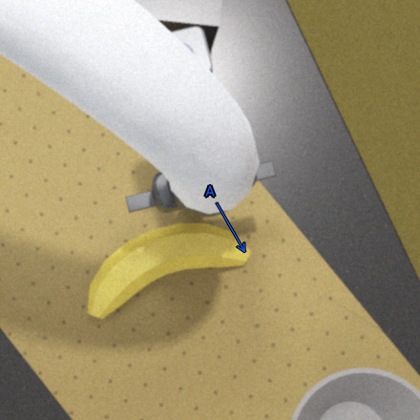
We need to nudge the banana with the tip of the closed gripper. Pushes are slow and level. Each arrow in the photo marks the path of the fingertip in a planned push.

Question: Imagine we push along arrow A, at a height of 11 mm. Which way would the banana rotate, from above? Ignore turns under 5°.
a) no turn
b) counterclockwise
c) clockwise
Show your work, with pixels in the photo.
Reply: The push goes from (216, 203) to (244, 251).
In the photo, it goes mostly down.
The center of mass is at (161, 260).
The push's line passes right of the center of mass.
Pushing down, right of the center of mass, turns it clockwise.
Answer: c
